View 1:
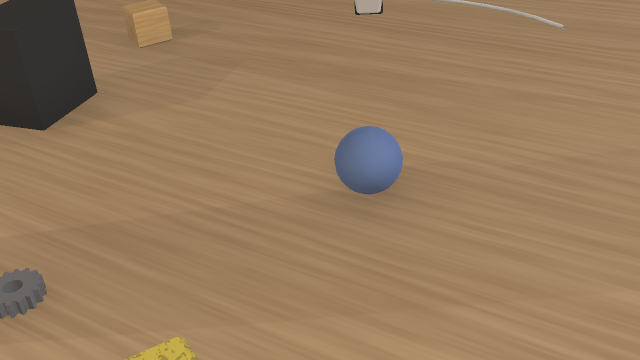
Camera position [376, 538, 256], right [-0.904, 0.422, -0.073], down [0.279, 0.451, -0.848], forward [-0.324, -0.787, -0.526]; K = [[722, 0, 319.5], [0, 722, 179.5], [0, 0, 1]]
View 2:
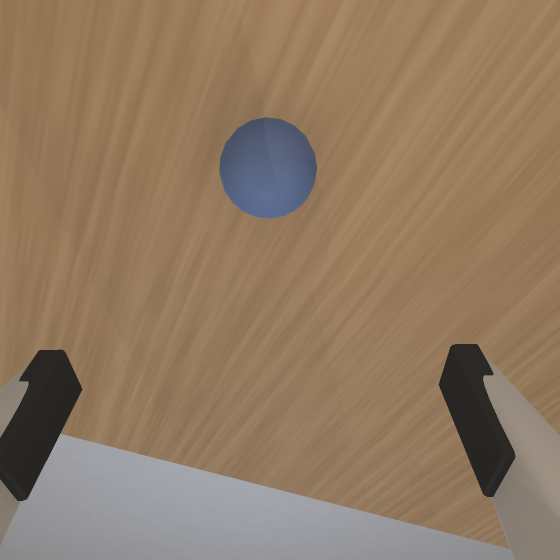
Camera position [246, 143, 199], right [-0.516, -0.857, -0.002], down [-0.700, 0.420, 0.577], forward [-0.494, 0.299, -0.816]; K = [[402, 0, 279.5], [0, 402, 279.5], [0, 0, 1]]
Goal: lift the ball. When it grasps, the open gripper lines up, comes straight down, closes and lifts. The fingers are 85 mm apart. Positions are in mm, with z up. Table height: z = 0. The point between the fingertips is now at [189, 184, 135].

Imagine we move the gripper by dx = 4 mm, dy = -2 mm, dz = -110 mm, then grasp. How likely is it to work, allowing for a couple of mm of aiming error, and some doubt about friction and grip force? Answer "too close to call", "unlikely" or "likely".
likely

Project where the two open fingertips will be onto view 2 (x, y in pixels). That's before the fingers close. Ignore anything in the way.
[173, 176] and [363, 173]

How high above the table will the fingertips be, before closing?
24 mm
